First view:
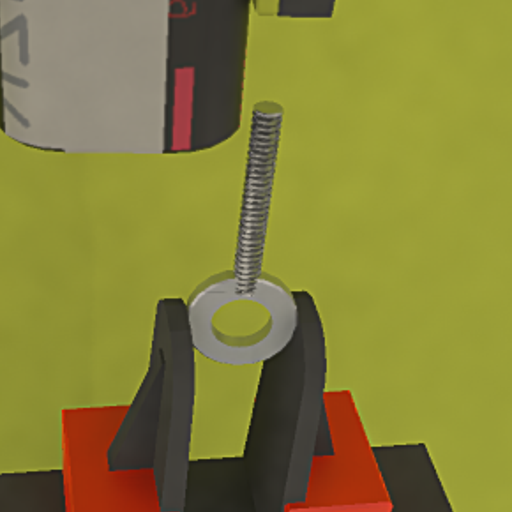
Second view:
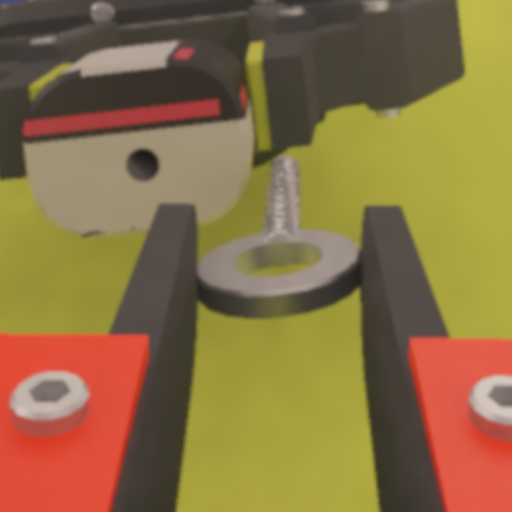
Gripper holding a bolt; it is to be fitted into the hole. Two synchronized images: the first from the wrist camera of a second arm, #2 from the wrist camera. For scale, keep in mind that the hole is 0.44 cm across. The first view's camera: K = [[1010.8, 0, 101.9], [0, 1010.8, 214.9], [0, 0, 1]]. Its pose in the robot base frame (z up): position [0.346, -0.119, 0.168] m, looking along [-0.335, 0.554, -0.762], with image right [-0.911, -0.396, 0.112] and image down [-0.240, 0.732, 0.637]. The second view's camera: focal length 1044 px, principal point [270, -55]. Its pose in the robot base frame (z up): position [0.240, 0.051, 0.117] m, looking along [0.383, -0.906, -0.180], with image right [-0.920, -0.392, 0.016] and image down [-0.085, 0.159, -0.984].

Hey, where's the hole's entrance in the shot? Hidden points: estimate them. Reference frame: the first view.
[123, 107]

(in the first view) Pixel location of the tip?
[268, 107]

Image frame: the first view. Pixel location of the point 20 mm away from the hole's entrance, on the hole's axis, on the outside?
[121, 243]

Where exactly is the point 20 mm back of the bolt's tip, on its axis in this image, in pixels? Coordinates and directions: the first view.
[251, 237]

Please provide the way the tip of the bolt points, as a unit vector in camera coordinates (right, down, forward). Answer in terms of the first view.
[0.03, -0.84, -0.55]

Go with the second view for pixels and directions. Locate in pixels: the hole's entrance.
[142, 165]

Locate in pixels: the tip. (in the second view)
[285, 170]

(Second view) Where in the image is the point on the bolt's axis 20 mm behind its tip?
[282, 221]

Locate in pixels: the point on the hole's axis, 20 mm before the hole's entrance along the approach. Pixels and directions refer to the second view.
[118, 207]

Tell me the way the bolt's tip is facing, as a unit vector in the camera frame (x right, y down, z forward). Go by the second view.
[0.03, -0.07, 1.00]

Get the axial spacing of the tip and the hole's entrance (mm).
1.0

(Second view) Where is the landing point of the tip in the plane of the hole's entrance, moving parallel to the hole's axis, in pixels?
[285, 168]

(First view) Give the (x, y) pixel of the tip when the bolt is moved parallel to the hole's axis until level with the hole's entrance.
[269, 100]

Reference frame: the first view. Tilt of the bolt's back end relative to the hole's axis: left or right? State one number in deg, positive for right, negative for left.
-2

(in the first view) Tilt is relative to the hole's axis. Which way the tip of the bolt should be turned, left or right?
It should be turned to the left.

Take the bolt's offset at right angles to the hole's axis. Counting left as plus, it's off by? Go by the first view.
-18.0 mm

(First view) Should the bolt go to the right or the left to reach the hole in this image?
The left

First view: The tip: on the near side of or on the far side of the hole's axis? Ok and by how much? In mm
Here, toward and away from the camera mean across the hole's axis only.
4.0 mm to the far side

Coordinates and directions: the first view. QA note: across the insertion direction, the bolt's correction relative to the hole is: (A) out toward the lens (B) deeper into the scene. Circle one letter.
A

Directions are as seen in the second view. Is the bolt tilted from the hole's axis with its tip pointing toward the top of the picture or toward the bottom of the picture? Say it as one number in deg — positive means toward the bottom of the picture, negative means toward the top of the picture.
-2

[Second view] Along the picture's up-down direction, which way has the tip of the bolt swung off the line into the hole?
Upward
